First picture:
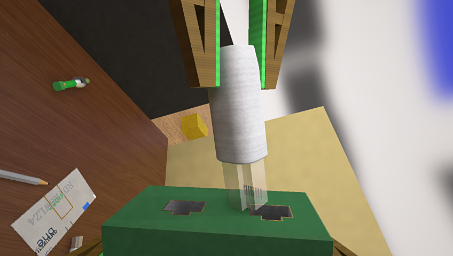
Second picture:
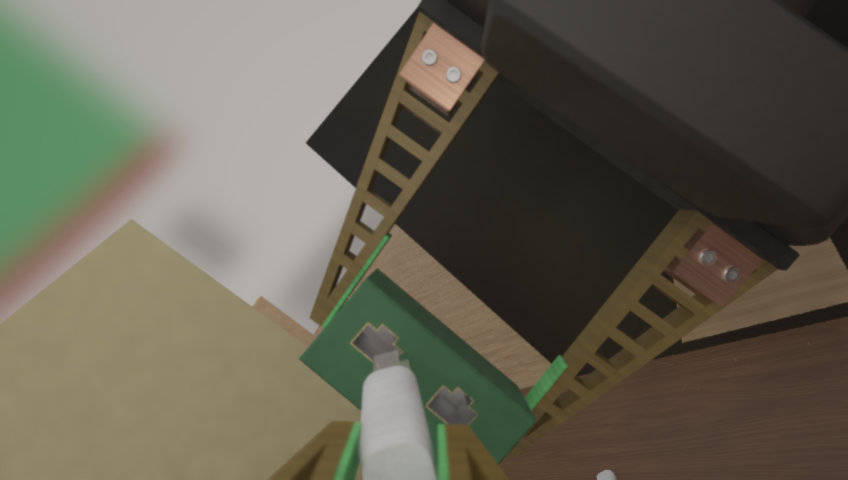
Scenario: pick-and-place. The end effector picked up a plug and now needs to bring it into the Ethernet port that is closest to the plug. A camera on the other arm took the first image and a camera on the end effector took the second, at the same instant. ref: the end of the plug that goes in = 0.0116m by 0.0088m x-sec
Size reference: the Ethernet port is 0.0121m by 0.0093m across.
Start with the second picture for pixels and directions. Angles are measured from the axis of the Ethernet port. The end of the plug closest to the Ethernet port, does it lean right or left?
It leans left.
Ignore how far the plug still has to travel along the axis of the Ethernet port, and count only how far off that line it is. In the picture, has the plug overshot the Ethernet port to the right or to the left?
It has overshot to the right.
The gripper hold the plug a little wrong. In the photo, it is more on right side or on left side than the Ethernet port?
Right side
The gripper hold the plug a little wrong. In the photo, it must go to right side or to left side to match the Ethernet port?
Left side
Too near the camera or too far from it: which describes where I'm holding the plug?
Too far from it.
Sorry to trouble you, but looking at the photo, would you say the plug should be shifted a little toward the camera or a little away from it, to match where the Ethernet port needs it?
toward
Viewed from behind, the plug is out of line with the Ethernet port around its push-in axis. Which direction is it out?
Clockwise
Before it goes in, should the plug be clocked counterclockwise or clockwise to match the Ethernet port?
counterclockwise
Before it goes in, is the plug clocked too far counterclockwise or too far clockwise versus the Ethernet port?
clockwise
